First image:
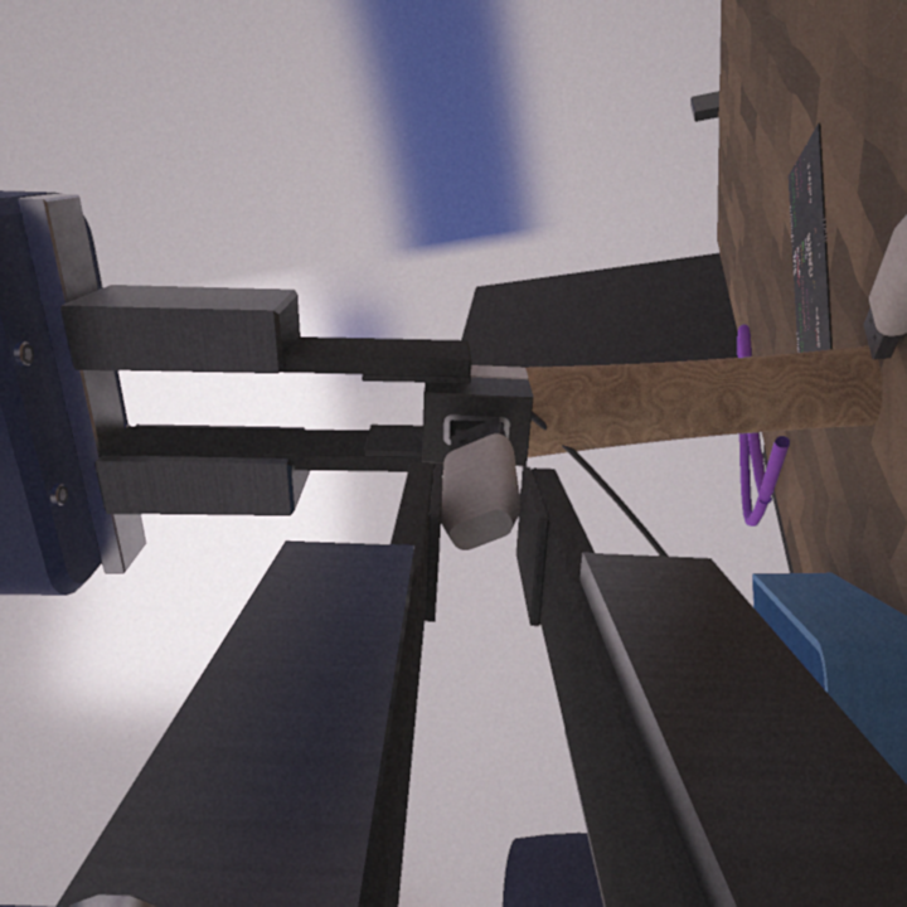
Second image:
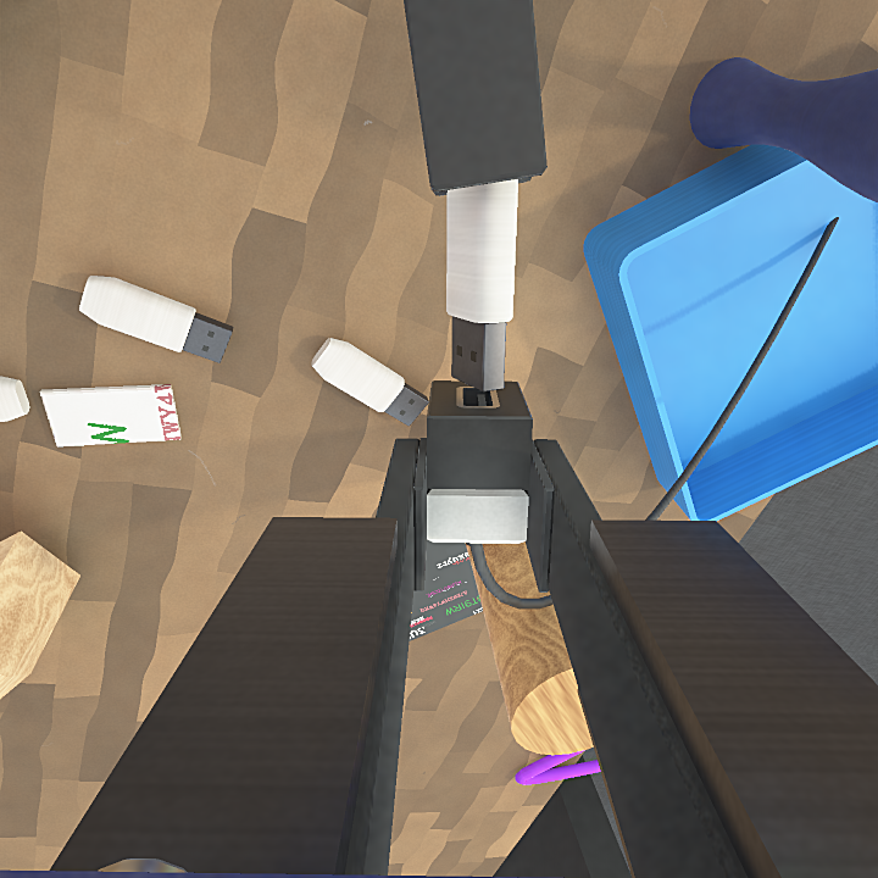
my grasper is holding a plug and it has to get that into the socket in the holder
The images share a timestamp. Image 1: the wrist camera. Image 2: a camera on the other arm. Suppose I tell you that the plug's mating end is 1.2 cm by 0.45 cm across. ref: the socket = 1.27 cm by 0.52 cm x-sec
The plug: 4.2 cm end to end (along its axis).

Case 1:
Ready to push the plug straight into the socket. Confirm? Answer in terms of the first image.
Not yet. Roll the plug 28 deg clockwise, as seen from its tail end. Then slide it straight in.
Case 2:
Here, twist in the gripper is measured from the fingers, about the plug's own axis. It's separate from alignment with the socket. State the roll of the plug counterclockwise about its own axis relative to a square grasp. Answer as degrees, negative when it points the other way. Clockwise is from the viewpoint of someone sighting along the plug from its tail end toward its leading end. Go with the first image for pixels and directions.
28
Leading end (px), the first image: [478, 434]
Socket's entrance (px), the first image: [476, 431]
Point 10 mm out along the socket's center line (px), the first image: [477, 448]
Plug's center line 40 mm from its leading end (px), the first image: [480, 525]
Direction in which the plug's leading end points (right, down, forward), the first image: [0.02, -0.42, 0.91]
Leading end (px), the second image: [476, 383]
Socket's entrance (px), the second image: [477, 396]
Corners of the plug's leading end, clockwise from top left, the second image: [450, 377], [471, 374], [504, 389], [482, 392]
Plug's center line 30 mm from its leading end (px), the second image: [480, 208]
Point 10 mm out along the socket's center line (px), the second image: [478, 342]
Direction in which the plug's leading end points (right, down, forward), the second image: [0.00, 0.94, 0.33]
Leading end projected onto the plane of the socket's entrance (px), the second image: [476, 396]
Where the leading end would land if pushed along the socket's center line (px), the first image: [477, 430]
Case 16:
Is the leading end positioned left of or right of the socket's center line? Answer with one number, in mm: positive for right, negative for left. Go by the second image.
-0.1
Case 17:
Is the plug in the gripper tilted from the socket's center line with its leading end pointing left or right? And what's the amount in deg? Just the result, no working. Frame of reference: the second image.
0 deg
